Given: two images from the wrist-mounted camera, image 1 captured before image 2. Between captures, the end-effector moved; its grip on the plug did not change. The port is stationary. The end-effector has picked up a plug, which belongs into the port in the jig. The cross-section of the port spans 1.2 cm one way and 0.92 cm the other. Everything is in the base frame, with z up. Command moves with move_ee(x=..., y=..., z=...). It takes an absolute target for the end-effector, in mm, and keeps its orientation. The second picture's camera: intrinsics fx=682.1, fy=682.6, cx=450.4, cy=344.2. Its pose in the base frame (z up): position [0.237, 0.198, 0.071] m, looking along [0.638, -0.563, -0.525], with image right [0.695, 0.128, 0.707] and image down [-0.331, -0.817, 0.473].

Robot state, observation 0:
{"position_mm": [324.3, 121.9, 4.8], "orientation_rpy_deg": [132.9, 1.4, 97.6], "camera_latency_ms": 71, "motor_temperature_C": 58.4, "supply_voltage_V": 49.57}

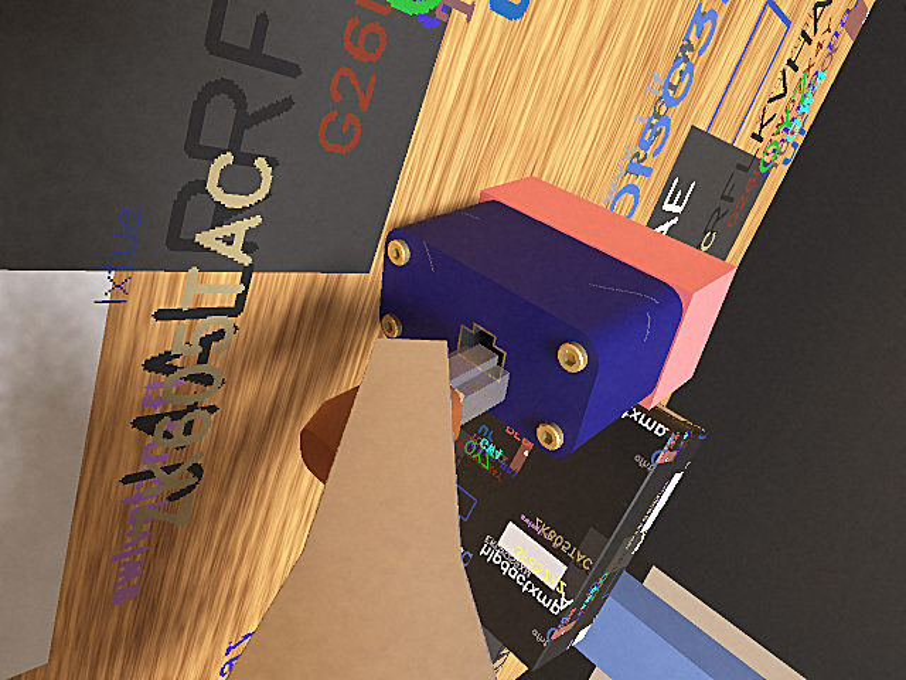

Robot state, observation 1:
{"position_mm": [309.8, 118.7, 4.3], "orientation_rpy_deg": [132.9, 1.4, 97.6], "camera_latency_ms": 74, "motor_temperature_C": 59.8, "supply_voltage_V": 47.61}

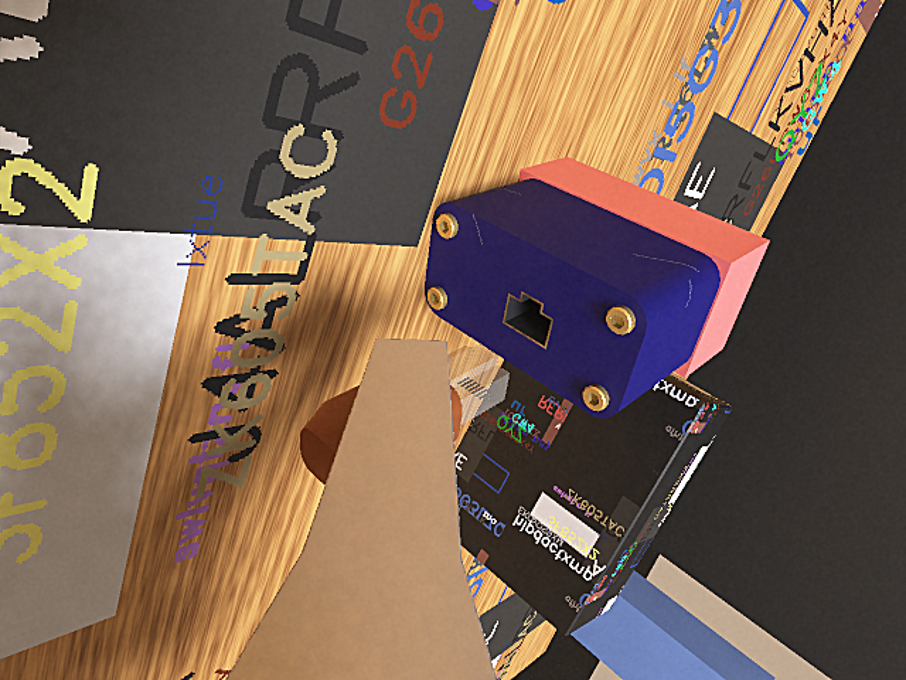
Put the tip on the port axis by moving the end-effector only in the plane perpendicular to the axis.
move_ee(x=309.8, y=118.8, z=-2.8)

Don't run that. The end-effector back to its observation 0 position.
move_ee(x=324.3, y=121.9, z=4.8)
